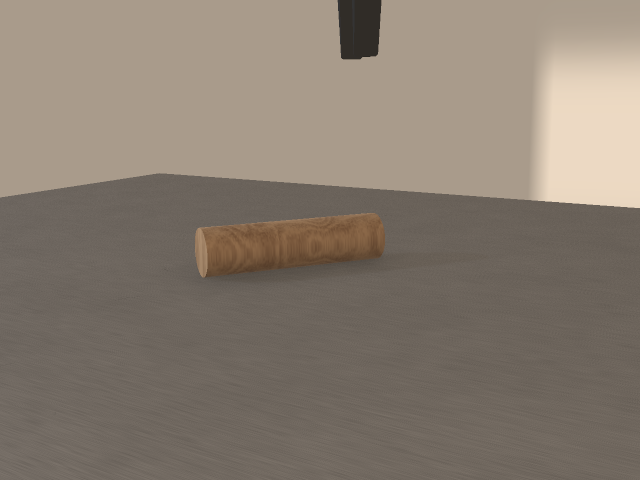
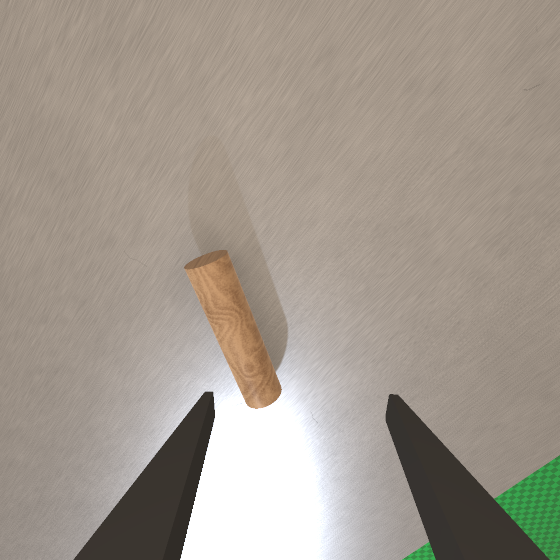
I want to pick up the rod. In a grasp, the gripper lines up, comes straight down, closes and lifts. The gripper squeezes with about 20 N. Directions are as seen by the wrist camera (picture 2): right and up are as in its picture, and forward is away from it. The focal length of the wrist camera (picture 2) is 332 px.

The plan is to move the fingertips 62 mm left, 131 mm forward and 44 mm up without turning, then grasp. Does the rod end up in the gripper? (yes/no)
no
